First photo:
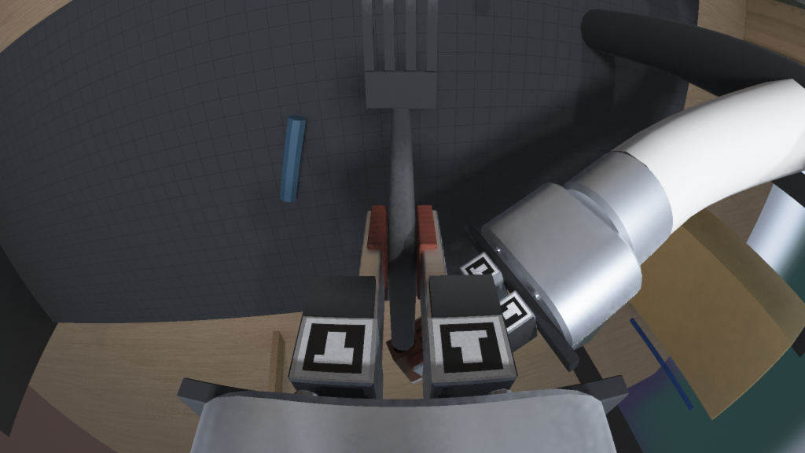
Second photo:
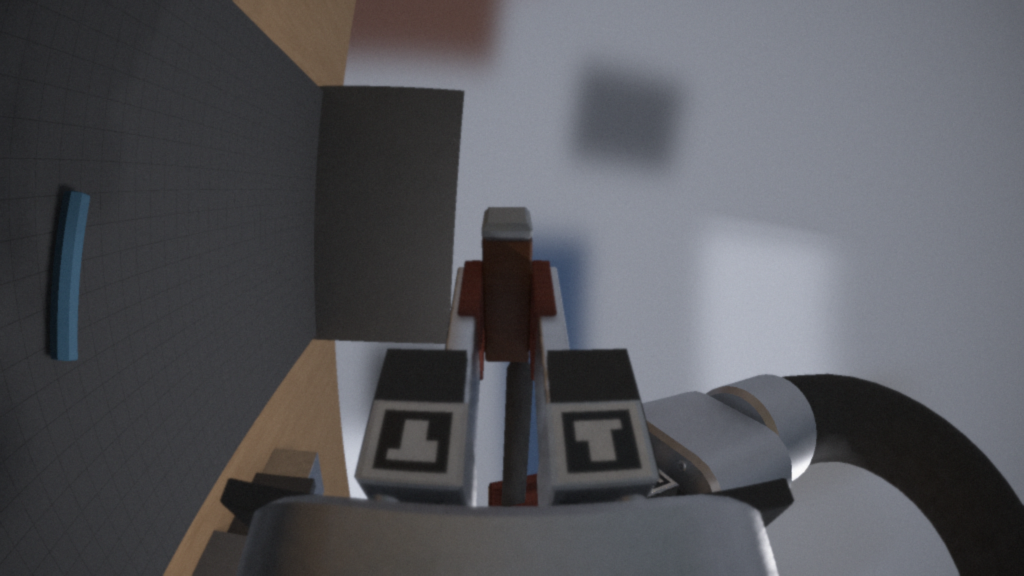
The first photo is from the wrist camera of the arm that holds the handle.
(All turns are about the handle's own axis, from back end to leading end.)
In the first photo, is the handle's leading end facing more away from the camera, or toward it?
away

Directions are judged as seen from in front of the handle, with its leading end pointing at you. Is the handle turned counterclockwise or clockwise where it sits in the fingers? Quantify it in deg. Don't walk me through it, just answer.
counterclockwise, 5 degrees

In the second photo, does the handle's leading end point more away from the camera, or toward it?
toward
